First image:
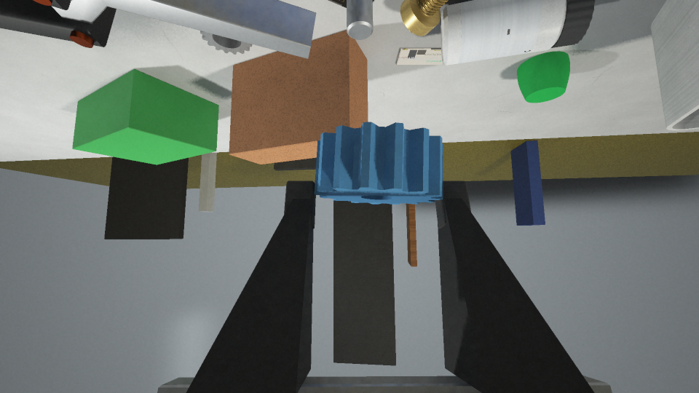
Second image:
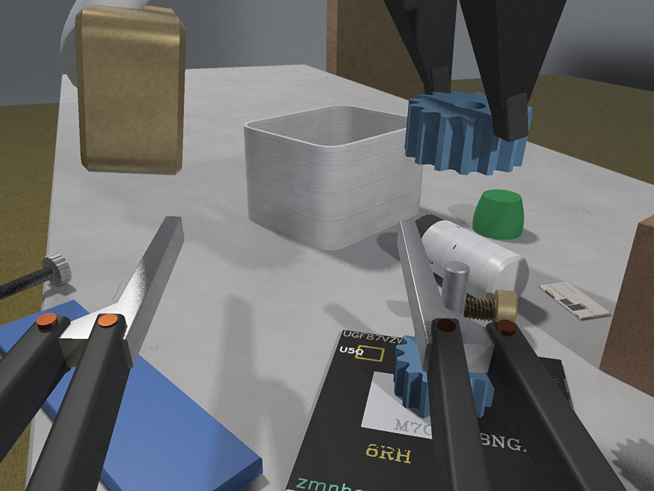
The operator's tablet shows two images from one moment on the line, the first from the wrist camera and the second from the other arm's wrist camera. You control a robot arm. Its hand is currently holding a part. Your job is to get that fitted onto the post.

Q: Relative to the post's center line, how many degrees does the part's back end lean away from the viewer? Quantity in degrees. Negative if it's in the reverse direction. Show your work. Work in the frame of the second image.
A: If it were straight, the part would be seen about 75° from end-on
It's seen about 72° from end-on
Its back end leans 75 - 72 = 3° toward the viewer, so its leading end points away from the viewer
=> -3
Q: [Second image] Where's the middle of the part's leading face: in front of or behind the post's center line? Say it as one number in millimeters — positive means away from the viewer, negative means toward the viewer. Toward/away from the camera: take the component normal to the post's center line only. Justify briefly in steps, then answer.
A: The second image: leading end at [462, 154], post at [457, 266]
The first image: leading end at [379, 145], post at [359, 32]
Let g be the gap along the axis, d the offset away from the second image's camera, and s the offset to the right in the second image
s ≈ -3.2 mm
In the second image it looks 41.2 mm out along the axis: 0.9 g + 0.44 d = 41.2
In the first image it looks 6.2 mm across the axis (right is positive): 0.84 d - 0.55 s = 6.2
Solving: g = 43.2 mm, d = 5.3 mm
=> 5.3
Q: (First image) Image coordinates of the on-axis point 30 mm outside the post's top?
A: [360, 109]
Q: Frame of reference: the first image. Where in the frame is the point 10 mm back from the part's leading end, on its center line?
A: [378, 173]
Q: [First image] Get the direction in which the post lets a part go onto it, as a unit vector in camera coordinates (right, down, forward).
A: [-0.01, -0.99, 0.12]
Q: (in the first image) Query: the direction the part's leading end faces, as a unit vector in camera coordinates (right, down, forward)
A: [0.05, -0.99, 0.13]
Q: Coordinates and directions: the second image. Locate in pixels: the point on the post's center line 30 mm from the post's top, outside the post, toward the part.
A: [466, 194]
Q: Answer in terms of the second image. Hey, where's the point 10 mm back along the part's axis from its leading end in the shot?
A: [466, 128]
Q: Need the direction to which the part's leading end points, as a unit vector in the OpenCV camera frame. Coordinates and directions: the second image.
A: [-0.02, 0.88, 0.47]
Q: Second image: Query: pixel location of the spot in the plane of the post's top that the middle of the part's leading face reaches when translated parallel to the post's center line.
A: [449, 259]
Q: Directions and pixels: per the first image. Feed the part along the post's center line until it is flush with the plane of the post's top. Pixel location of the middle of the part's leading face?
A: [376, 32]
